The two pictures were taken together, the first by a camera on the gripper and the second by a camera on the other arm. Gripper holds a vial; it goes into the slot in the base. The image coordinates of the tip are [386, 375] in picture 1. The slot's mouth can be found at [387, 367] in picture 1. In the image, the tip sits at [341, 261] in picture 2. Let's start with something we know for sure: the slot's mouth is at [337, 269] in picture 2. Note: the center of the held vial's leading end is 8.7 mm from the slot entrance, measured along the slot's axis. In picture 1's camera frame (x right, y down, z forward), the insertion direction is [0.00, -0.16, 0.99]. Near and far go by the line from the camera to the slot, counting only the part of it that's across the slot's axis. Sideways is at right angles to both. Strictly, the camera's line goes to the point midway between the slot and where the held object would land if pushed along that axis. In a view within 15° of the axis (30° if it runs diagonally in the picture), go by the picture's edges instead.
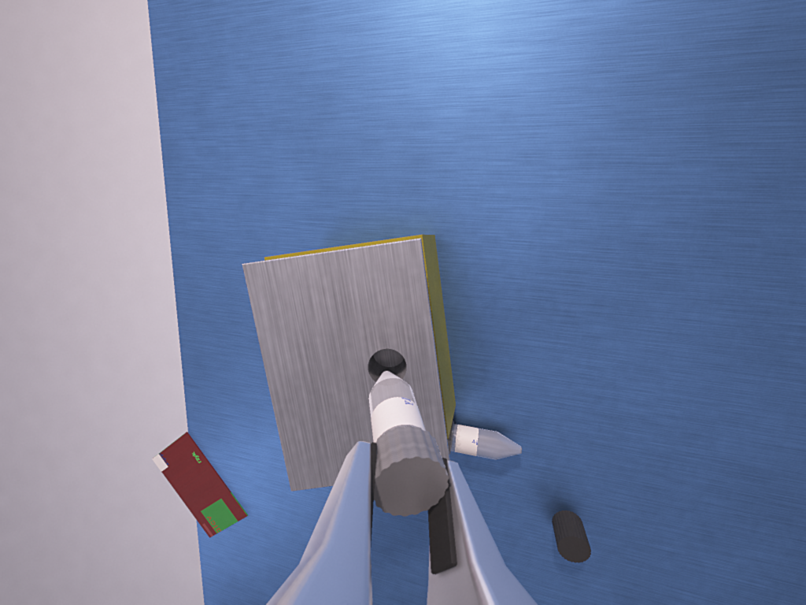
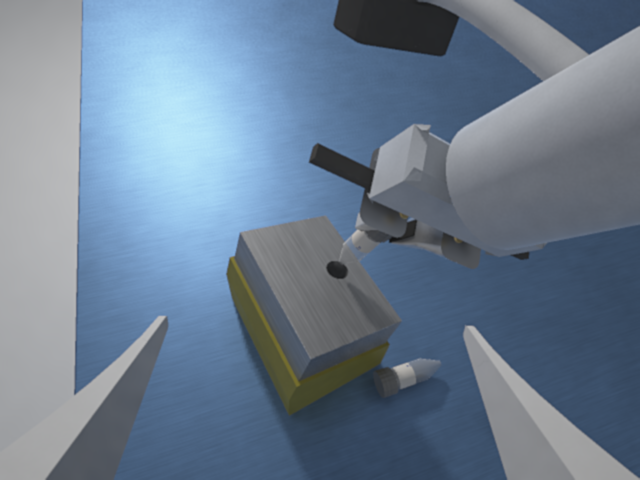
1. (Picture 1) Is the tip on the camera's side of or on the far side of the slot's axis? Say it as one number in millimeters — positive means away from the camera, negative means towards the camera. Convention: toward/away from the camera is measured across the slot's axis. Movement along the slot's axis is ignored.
0.1

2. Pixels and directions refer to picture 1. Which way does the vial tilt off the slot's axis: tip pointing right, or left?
Left

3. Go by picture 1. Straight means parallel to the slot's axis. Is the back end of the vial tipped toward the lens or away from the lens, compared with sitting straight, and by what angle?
Away from the lens, 9.9°

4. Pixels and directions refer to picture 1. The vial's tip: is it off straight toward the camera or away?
Toward, by 9.9°.

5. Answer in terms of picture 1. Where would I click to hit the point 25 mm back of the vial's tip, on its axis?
[395, 418]

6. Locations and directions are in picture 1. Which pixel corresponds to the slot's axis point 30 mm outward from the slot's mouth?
[383, 399]

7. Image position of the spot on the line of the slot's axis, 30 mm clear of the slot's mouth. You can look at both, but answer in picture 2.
[352, 240]

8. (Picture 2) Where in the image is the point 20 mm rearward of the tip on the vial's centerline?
[357, 246]

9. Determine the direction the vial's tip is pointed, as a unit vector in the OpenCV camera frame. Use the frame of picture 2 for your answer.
[-0.50, 0.53, 0.69]

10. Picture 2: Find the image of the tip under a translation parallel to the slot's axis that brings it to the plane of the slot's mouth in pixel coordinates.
[337, 269]

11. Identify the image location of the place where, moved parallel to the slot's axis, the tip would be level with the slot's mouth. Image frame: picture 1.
[387, 367]

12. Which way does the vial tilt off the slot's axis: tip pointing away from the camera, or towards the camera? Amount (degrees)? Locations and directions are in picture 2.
1.4° away

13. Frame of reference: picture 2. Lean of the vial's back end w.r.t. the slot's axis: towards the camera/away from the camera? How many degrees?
1.4° towards
